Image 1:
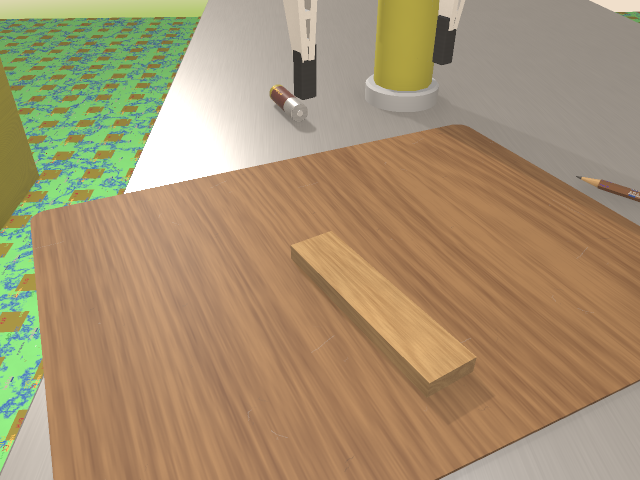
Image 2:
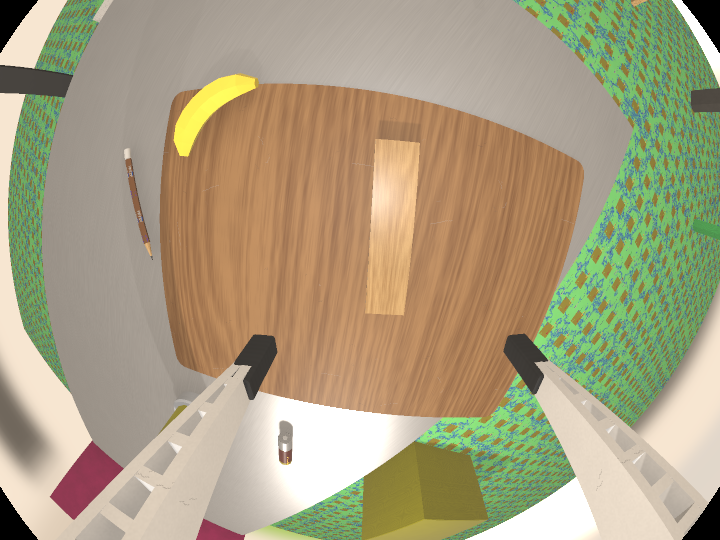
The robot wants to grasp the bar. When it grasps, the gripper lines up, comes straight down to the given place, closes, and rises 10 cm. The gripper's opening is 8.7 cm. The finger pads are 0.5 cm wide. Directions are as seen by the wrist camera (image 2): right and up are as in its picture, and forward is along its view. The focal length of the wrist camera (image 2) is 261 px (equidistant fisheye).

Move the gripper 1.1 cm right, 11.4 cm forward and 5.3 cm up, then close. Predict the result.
The fingers miss it, and close on air.

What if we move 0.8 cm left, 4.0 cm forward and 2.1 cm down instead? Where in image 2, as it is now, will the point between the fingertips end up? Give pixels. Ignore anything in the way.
(368, 365)

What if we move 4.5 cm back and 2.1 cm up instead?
(432, 310)
